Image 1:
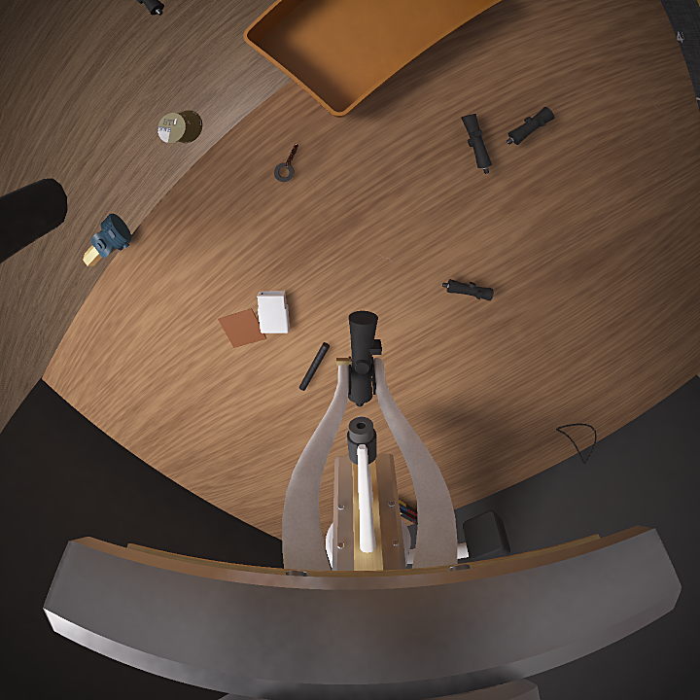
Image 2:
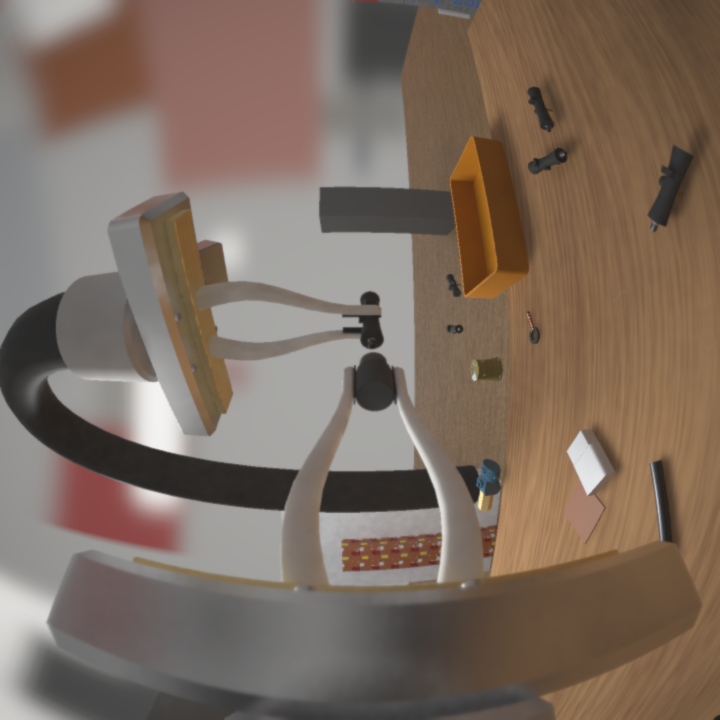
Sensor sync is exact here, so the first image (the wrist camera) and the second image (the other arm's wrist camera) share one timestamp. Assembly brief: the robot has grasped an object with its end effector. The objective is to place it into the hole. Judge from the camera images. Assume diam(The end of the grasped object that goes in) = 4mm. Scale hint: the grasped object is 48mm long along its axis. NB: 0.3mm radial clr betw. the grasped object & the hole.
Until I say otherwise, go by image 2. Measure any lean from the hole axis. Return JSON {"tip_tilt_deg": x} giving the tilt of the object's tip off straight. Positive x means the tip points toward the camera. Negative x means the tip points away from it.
{"tip_tilt_deg": -5}
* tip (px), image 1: (359, 404)
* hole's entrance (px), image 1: (361, 425)
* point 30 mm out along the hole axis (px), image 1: (358, 379)
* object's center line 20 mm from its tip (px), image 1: (361, 371)
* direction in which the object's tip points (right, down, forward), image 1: [-0.02, 0.83, 0.55]
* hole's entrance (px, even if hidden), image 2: (373, 363)
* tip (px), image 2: (372, 347)
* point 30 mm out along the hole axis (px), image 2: (371, 331)
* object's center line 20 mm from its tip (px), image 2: (371, 324)
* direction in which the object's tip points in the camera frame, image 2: [0.00, 0.62, -0.78]
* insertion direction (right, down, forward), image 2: [0.00, 0.56, -0.83]
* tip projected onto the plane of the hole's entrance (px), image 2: (373, 363)
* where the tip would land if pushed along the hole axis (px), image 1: (360, 425)
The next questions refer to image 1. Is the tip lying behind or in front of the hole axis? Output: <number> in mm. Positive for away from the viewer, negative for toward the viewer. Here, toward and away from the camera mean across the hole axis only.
0.1
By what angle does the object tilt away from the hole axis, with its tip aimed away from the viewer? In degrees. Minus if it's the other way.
0
